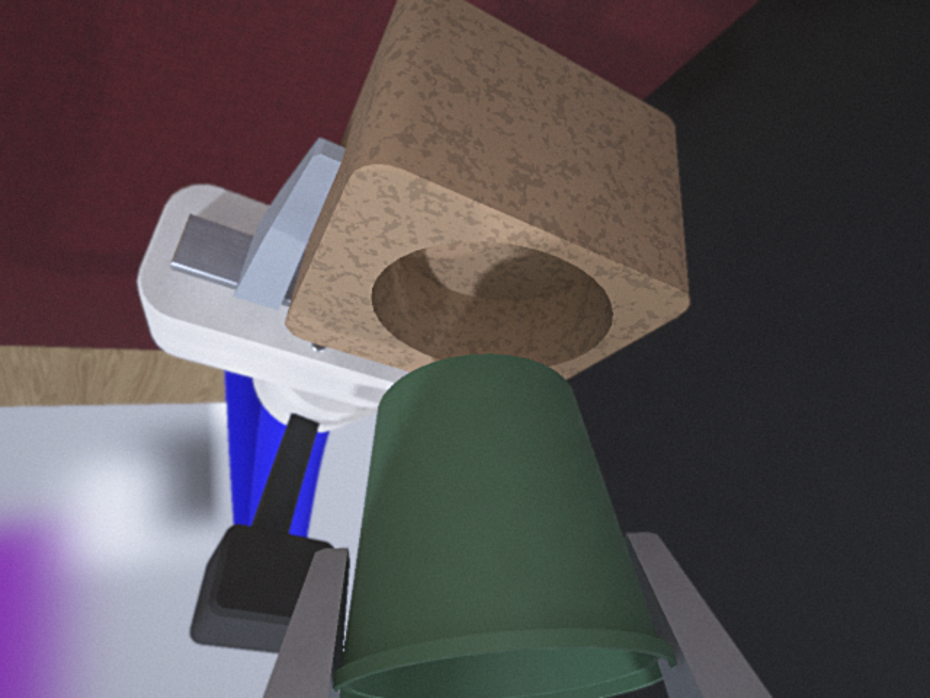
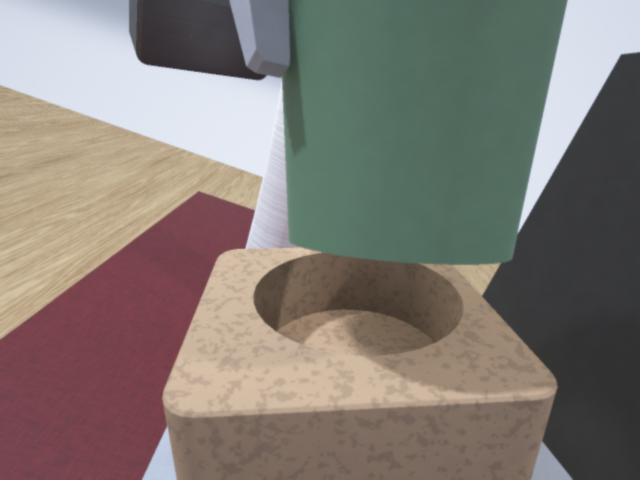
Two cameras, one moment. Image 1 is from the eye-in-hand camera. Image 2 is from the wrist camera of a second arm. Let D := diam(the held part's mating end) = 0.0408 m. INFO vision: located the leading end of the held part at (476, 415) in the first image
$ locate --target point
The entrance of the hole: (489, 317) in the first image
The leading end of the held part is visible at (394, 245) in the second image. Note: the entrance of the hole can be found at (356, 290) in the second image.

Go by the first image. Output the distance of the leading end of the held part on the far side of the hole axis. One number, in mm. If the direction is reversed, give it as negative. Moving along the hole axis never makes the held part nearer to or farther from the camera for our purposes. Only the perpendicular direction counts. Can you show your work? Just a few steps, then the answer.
The first image: leading end at (476, 415), hole at (489, 317)
The second image: leading end at (394, 245), hole at (356, 290)
Let g be the gap along the axis, d the offset away from the first image's camera, and s the offset to the right in the first image
s ≈ -0.7 mm
In the first image it looks 20.5 mm out along the axis: 0.86 g + 0.51 d = 20.5
In the second image it looks 9.0 mm out along the axis: 0.88 g - 0.39 d + 0.28 s = 9.0
Solving: g = 16.2 mm, d = 12.9 mm
=> 12.9
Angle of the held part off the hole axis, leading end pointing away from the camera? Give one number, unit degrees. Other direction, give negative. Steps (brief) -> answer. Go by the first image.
If it were straight, the held part would be seen about 69° from end-on
It's seen about 58° from end-on
Its back end leans 69 - 58 = 11° towards the camera, so its leading end points away from the camera
=> 11
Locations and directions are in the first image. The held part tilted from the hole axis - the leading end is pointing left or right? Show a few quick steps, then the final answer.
Leading end at (476, 415)
30 mm back along its center line: (490, 561)
If it were straight, that would be at (460, 568)
The difference has a component of 28.9 px right
At about 5.61 px/mm, that's 28.9 / 5.61 = 5.2 mm
Its back end leans asin(5.2 / 30) = 10° that way, so its leading end points left
=> Left
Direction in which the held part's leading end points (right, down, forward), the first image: [-0.07, -0.77, 0.63]
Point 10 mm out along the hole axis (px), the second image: (358, 251)
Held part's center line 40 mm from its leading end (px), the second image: (412, 27)
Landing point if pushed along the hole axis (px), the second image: (388, 317)
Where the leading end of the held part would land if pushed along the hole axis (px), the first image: (483, 347)
